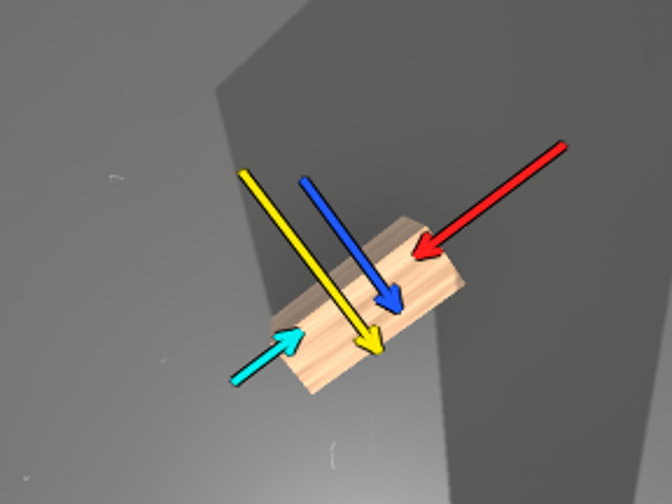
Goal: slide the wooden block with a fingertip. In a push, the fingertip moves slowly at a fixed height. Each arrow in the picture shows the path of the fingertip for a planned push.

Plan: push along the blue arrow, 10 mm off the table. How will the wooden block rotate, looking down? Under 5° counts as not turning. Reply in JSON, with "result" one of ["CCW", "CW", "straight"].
{"result": "CW"}
